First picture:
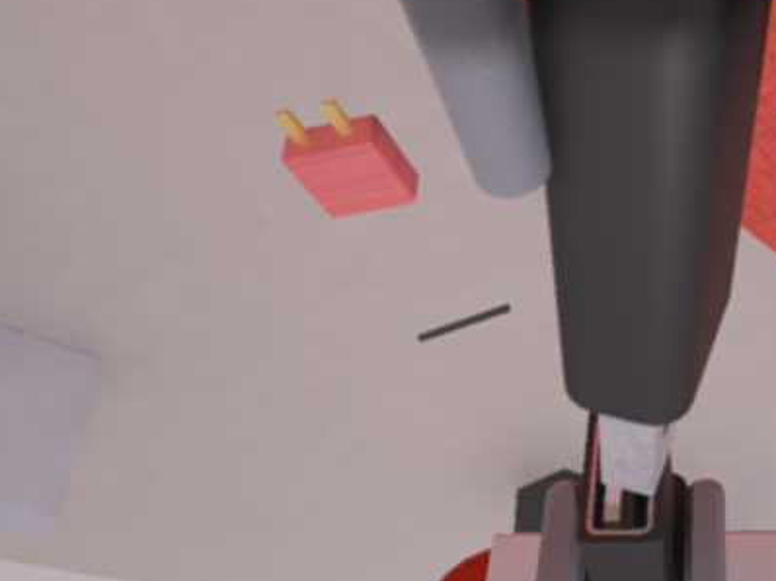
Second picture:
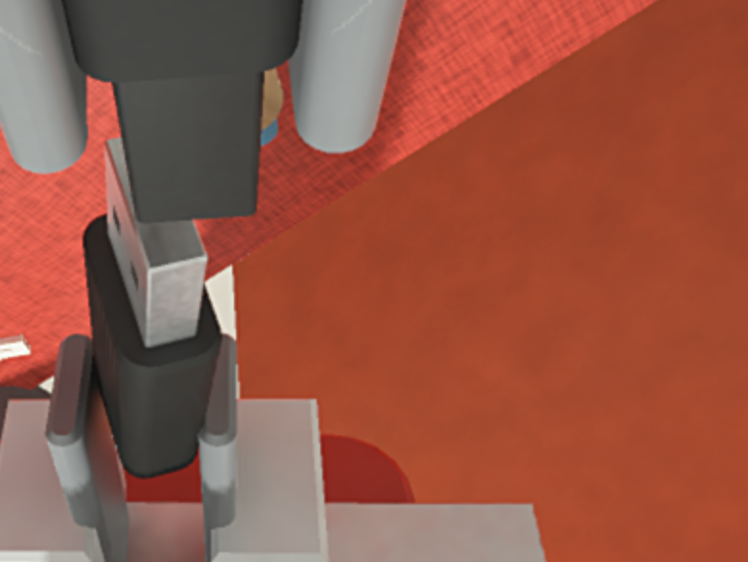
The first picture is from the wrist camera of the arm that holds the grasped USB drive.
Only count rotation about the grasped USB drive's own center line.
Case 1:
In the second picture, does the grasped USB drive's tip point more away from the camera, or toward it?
Toward
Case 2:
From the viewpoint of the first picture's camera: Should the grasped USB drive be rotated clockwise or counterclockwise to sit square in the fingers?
Counterclockwise
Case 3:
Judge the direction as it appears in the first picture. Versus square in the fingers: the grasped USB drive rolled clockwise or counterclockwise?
Clockwise
